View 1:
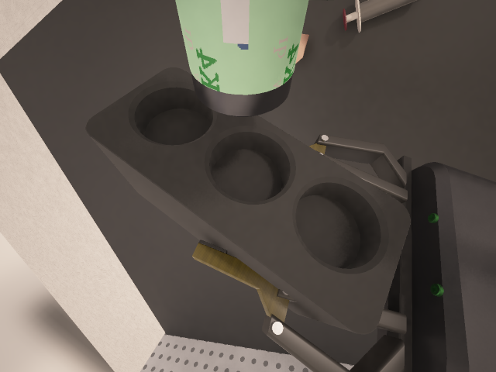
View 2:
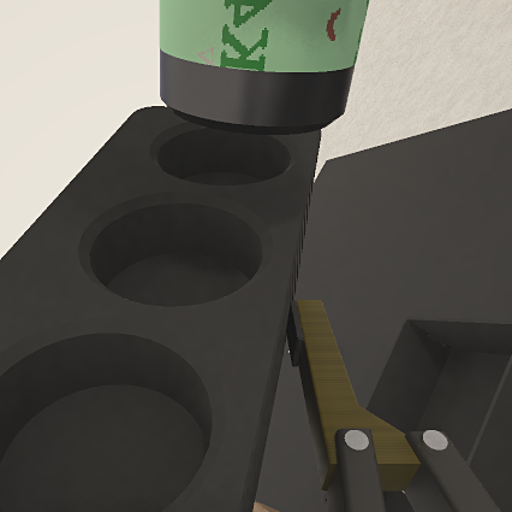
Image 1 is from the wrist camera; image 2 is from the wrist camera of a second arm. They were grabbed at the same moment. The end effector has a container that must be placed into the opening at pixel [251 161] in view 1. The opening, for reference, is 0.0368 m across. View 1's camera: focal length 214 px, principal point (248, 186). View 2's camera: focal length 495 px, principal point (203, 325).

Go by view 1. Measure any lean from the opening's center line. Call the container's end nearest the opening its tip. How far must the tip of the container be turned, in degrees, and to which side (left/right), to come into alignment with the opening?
6.2 degrees, left
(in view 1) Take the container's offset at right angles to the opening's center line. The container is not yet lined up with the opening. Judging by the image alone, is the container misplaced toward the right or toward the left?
Toward the left
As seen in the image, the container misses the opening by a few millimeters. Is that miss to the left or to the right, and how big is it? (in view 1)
To the left, 9 mm
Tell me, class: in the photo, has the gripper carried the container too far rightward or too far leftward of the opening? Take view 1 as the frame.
It has carried it too far leftward.
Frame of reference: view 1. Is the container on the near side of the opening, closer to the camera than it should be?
No
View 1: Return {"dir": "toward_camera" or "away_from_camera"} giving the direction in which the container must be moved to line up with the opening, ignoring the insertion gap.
{"dir": "toward_camera"}
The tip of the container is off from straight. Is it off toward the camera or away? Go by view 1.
toward
